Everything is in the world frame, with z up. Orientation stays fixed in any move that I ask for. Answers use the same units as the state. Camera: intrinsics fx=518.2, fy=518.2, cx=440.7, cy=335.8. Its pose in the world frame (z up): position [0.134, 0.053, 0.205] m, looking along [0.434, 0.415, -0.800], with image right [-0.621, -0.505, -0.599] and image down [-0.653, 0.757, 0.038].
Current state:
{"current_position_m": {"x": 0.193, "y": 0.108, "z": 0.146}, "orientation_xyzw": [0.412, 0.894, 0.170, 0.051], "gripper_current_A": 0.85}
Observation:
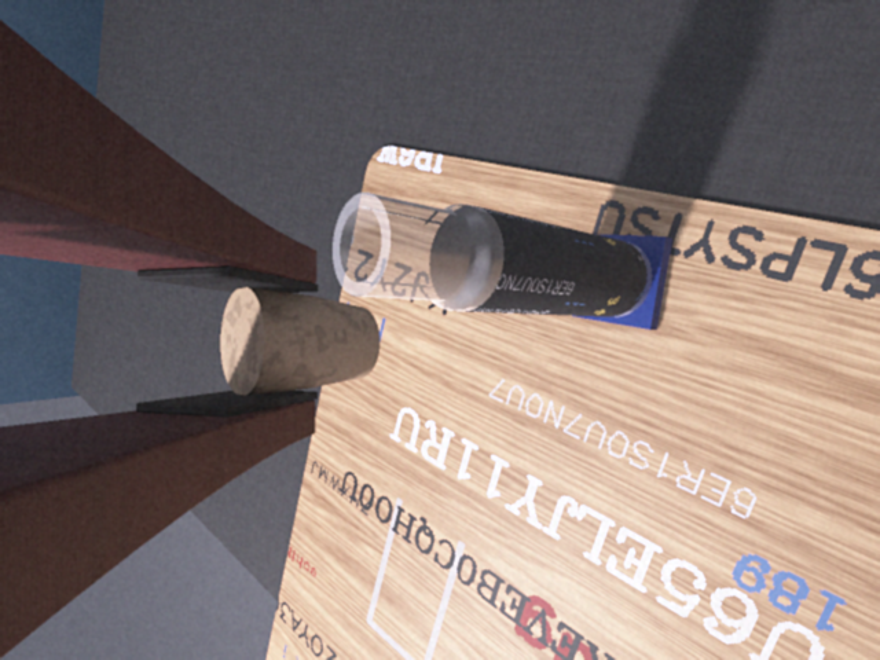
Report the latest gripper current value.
0.85 A
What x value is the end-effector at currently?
0.193 m
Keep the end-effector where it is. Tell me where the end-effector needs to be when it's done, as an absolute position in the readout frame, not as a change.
{"x": 0.193, "y": 0.108, "z": 0.146}
